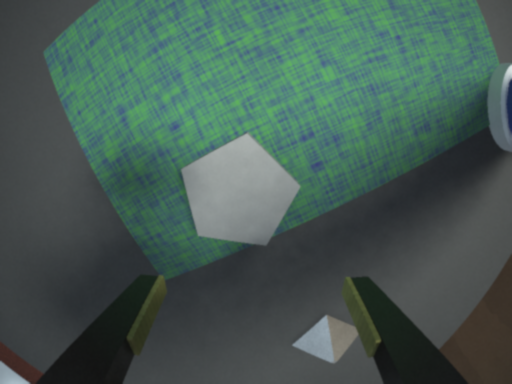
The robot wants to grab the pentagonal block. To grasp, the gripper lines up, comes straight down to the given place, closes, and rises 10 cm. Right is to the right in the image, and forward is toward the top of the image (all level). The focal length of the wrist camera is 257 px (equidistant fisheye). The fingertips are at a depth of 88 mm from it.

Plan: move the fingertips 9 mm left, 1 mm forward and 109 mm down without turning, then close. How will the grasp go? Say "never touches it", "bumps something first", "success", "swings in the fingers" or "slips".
bumps something first

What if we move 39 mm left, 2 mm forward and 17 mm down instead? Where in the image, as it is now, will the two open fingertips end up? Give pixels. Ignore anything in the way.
[100, 249] and [239, 259]

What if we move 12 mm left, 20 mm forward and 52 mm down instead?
[170, 190] and [296, 191]

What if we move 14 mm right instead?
[202, 285] and [375, 281]

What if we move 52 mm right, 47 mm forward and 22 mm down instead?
[304, 144] and [441, 154]

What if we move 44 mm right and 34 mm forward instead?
[290, 196] and [456, 197]

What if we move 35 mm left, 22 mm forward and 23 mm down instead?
[104, 204] and [250, 208]

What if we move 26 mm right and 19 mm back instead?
[238, 322] and [390, 312]
